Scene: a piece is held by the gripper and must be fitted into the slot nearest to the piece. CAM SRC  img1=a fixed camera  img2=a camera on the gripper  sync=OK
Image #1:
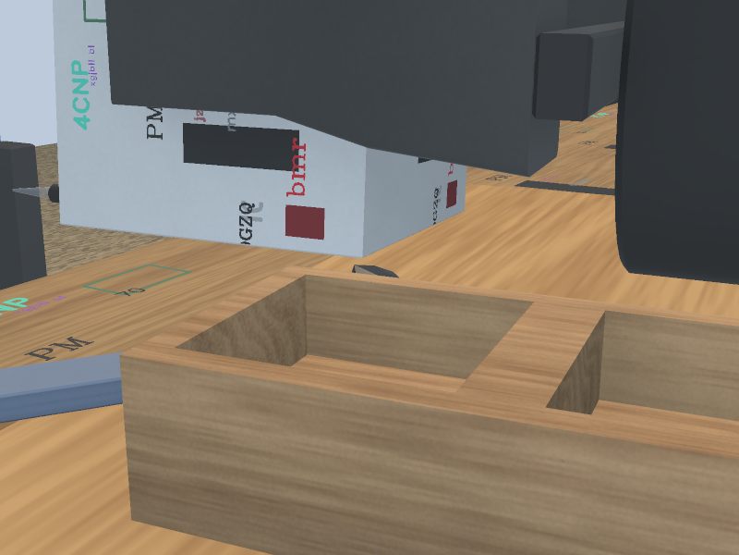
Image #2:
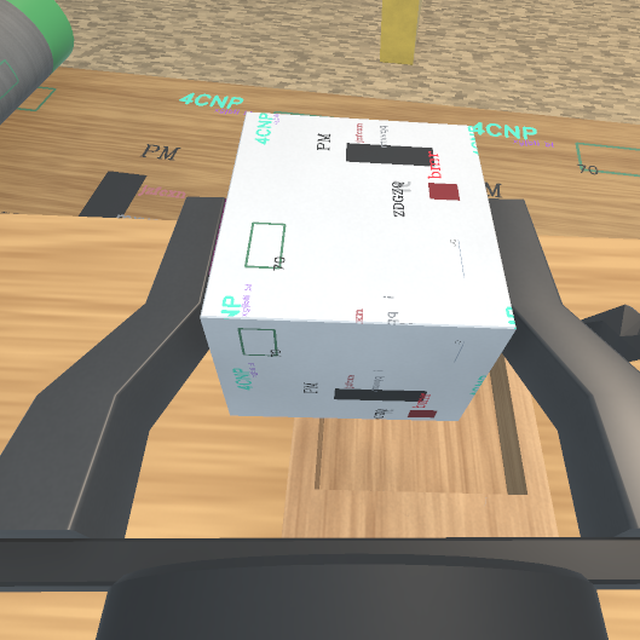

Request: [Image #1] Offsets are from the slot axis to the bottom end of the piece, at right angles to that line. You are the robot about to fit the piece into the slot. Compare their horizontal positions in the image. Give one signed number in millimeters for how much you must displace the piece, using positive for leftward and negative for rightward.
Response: -17.2 mm
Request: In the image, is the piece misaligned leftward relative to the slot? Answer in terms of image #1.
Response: Yes
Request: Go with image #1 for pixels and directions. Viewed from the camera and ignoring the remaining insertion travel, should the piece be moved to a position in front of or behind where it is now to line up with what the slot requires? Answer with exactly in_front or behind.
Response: behind
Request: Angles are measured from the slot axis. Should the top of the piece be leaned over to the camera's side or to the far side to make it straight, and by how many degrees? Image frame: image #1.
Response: To the camera's side, 3 degrees.
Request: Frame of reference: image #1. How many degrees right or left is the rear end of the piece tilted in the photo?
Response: 2° right.
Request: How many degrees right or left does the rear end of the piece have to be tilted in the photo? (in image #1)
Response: 2° left.
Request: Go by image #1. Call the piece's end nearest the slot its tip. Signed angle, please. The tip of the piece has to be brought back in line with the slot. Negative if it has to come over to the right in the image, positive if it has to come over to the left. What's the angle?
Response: -2°
